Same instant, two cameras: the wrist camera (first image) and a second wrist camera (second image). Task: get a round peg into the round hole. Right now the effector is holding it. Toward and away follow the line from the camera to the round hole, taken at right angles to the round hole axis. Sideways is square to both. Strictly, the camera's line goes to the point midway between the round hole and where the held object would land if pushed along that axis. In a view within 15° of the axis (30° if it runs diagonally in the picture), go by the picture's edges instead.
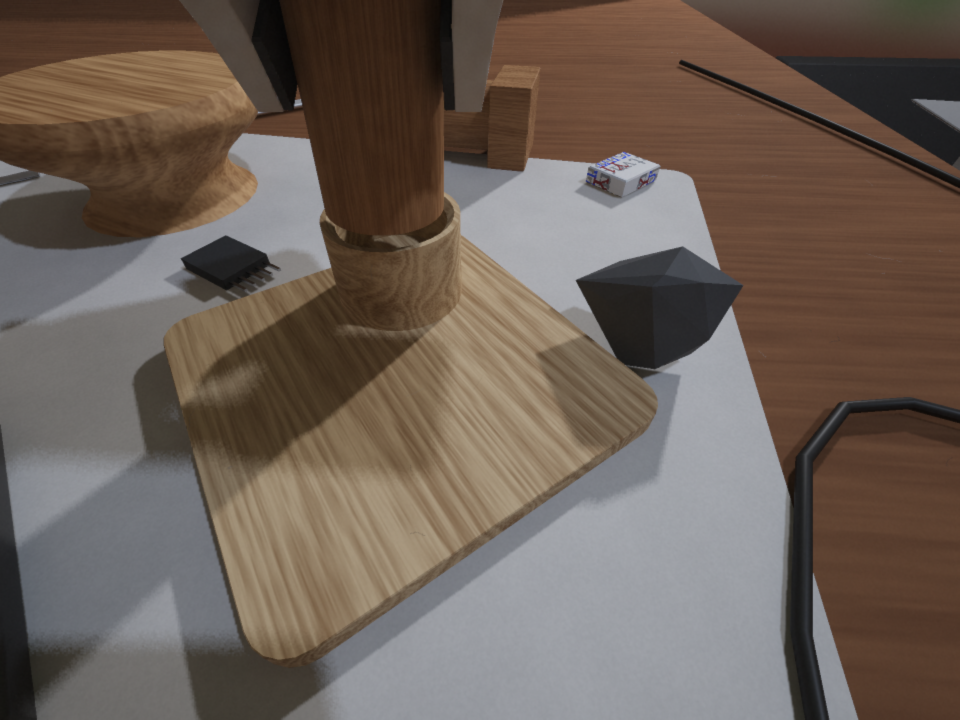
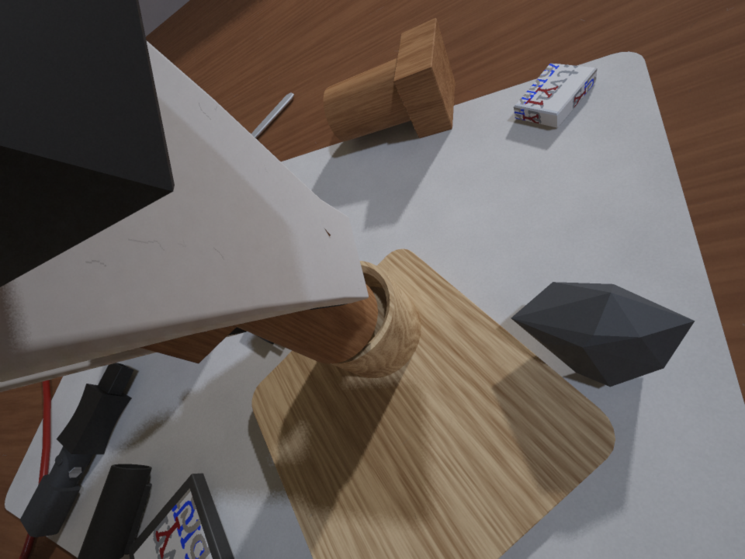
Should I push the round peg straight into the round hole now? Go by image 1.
Not yet. Tilt the round peg's back end 2.2° left, pivoting on its tip. Move the round peg 0.001 m right and 0.005 m away from the camera. Then push it straight in.
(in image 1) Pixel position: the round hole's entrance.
(390, 213)
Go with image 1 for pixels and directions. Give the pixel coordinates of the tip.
(385, 204)
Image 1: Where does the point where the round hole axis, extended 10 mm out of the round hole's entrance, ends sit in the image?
(385, 177)
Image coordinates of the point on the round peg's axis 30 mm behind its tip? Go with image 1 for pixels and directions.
(370, 65)
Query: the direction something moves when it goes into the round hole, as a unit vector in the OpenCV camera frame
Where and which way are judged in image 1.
[0.00, 0.68, 0.73]
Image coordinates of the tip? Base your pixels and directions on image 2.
(336, 318)
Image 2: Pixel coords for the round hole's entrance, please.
(344, 308)
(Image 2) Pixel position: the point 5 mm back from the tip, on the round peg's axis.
(328, 313)
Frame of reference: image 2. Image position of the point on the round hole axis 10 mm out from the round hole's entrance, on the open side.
(328, 298)
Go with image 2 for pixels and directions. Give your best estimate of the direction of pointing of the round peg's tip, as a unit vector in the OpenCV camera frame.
[0.43, 0.42, 0.80]
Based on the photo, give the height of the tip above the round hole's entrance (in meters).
0.005 m
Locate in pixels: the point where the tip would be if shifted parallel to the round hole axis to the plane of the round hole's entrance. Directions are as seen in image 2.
(344, 323)
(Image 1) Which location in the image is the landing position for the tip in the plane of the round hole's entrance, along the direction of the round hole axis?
(388, 223)
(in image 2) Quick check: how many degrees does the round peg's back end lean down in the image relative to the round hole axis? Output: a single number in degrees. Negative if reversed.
-1.4
